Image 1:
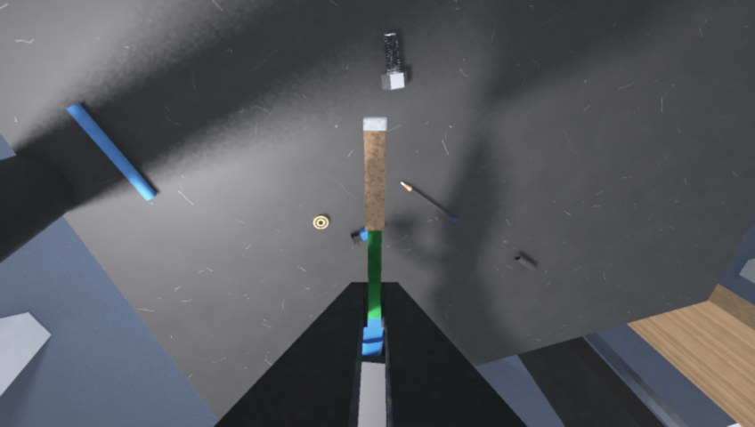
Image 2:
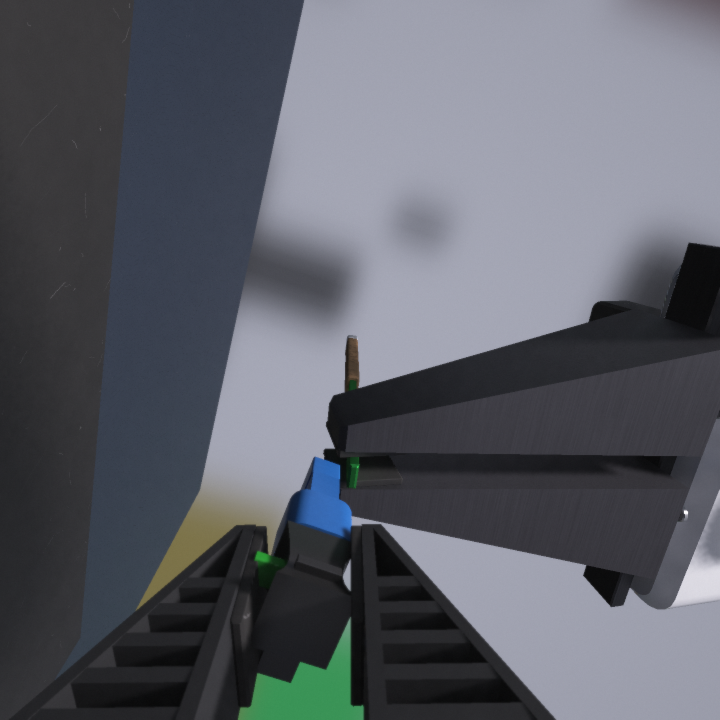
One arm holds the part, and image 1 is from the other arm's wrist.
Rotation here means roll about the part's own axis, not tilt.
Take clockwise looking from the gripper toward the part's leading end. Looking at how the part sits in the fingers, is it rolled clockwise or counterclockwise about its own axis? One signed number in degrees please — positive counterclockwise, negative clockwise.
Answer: -21
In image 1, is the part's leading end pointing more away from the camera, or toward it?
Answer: toward
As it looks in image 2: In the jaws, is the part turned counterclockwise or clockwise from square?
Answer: clockwise
